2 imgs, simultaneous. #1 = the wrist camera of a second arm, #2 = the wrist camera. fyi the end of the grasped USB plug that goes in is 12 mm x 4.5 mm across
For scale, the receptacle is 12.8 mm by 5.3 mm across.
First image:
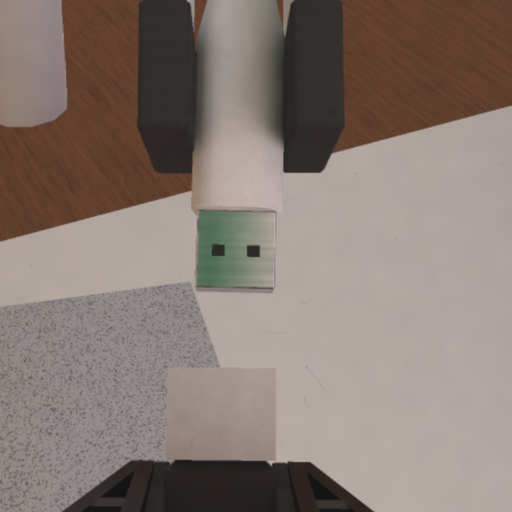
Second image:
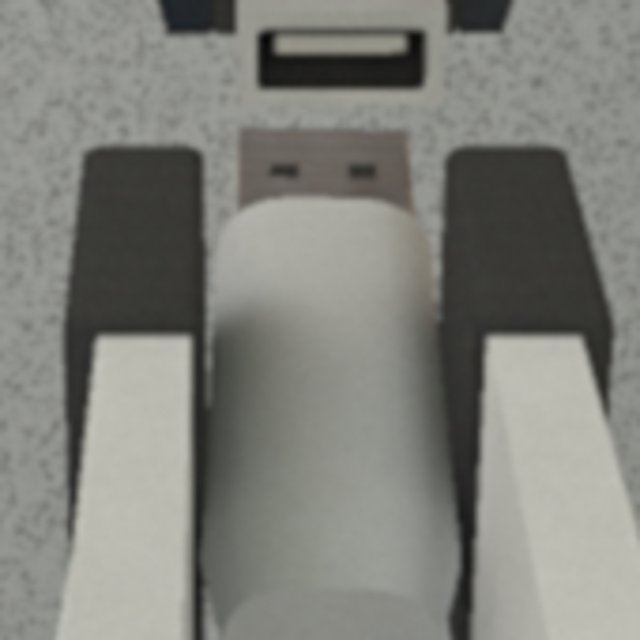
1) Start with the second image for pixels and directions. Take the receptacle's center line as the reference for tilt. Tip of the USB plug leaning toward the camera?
Yes
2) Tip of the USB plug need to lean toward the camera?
No
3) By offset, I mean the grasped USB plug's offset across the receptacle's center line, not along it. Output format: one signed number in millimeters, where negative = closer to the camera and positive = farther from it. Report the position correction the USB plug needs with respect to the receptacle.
-1.1
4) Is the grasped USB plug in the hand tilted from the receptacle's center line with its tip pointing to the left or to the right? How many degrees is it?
1 deg right
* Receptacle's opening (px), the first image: (222, 368)
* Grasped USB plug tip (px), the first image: (234, 290)
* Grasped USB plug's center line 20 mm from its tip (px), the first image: (237, 164)
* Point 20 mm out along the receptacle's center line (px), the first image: (223, 235)
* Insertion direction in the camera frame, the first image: [-0.01, 0.99, -0.14]
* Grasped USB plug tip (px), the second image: (321, 153)
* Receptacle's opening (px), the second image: (341, 59)
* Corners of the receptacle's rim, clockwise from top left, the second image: (256, 28), (427, 27), (425, 90), (256, 90)
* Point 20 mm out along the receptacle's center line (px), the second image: (351, 200)
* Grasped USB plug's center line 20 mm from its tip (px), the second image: (325, 326)
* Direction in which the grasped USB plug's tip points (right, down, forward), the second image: [0.03, -0.44, 0.90]
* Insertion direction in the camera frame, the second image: [0.01, -0.40, 0.91]
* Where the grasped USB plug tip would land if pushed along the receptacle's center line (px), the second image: (317, 73)
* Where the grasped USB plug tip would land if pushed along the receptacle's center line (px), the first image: (234, 368)
